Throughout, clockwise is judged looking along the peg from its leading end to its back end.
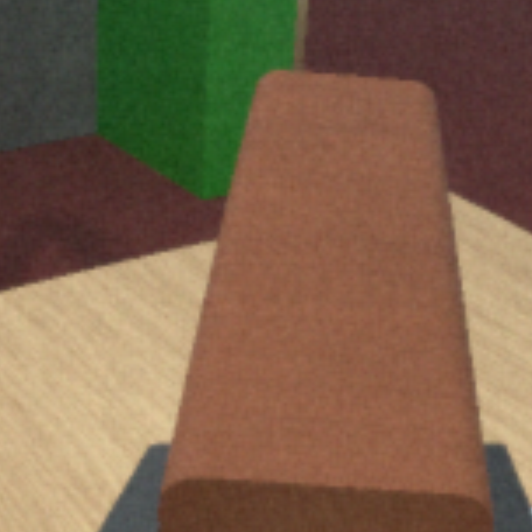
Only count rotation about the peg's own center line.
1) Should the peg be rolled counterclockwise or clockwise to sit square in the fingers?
clockwise
